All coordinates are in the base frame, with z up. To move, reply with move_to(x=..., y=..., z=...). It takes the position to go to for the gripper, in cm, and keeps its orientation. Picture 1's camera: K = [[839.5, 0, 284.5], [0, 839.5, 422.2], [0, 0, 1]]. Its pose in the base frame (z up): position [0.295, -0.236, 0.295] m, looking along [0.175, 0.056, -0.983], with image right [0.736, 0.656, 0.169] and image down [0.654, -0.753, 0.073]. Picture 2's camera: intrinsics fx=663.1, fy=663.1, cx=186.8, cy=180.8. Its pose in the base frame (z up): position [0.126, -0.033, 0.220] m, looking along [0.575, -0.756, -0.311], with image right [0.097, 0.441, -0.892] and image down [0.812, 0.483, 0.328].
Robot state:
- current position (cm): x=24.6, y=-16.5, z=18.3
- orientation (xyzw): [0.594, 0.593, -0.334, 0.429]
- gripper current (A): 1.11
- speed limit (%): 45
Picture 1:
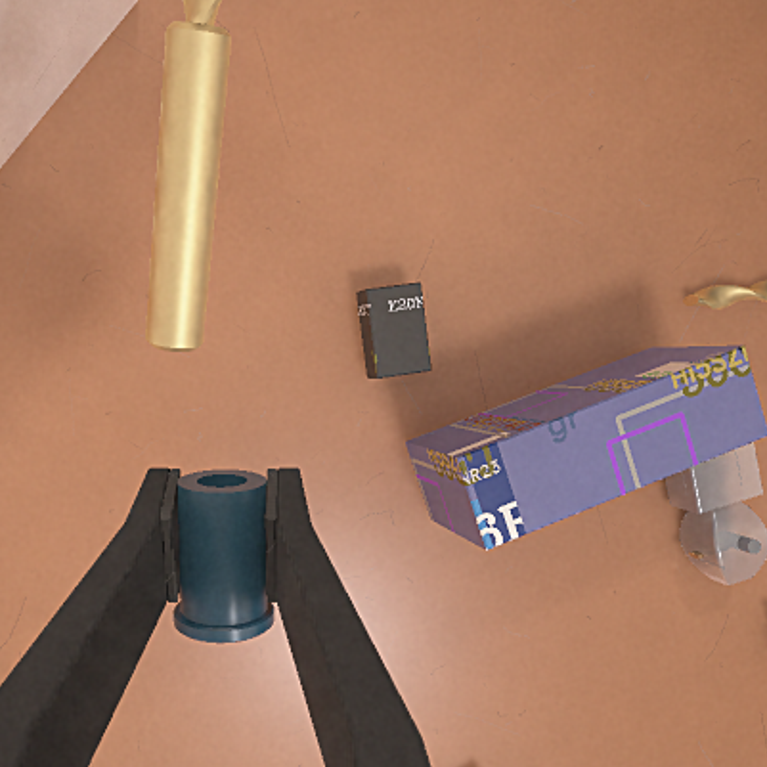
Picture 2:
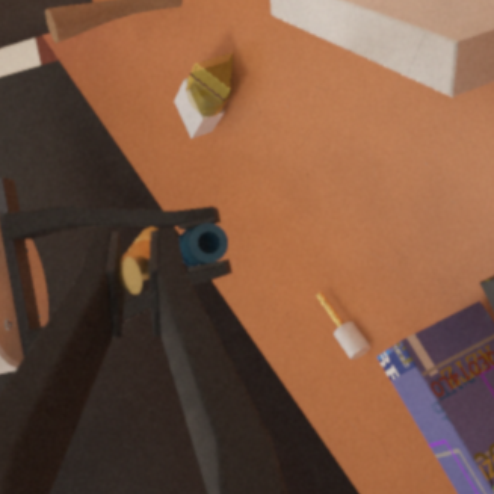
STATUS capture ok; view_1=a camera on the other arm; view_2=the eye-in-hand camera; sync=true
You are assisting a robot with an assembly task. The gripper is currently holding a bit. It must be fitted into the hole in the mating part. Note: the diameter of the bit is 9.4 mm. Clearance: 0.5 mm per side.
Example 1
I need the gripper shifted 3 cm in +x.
move_to(x=27.6, y=-16.5, z=18.3)

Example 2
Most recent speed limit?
45%
